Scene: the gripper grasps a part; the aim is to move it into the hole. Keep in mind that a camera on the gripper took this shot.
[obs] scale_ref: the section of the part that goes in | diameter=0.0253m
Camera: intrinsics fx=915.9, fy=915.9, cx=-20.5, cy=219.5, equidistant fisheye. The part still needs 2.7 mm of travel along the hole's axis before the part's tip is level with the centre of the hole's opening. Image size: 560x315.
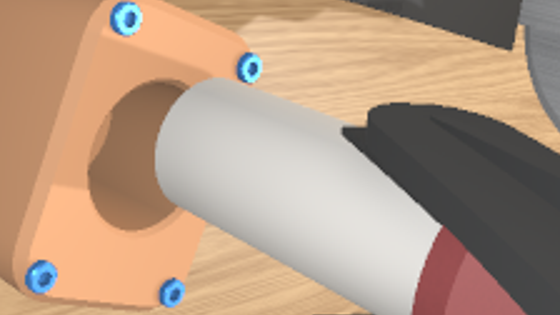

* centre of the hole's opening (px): (152, 159)
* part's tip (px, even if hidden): (204, 143)
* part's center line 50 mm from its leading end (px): (419, 242)
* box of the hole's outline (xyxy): [91, 84, 207, 232]
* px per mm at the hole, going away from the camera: 3.9
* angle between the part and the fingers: 28 deg
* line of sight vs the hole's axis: 46 deg
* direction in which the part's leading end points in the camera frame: [-0.46, -0.35, 0.81]
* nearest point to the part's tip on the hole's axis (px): (162, 164)
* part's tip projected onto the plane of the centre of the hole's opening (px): (194, 139)
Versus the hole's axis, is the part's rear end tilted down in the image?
yes
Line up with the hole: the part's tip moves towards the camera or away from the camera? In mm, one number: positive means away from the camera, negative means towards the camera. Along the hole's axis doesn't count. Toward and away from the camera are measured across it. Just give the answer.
-8
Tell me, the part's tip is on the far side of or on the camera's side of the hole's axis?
far side
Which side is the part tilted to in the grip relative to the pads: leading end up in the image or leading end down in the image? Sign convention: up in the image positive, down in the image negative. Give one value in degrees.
0
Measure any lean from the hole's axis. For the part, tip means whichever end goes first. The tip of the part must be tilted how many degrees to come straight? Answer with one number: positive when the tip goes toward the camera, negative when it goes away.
+3°
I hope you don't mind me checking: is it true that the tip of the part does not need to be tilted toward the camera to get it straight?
No
